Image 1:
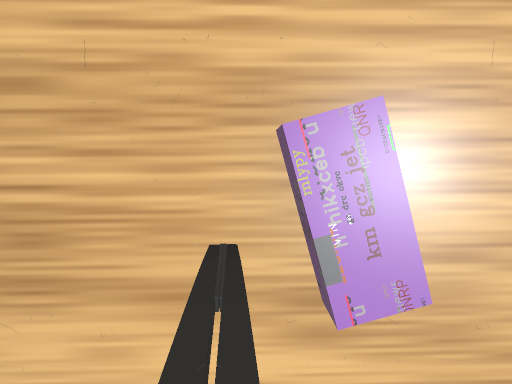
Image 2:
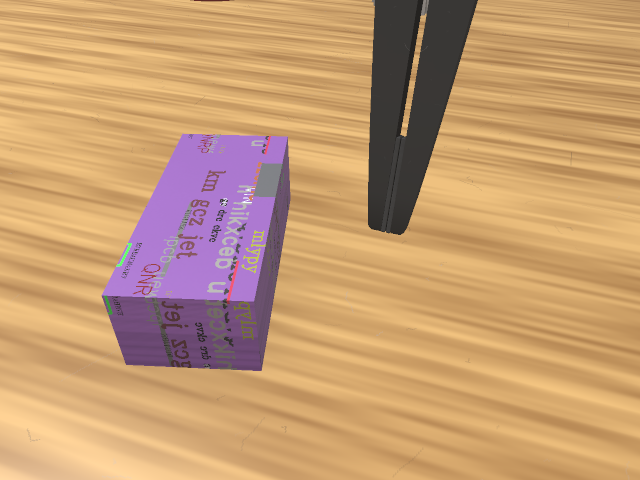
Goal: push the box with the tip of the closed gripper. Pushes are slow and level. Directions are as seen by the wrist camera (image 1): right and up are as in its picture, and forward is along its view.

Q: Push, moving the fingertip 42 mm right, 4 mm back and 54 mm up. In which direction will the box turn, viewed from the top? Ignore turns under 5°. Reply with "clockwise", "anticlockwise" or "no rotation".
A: clockwise
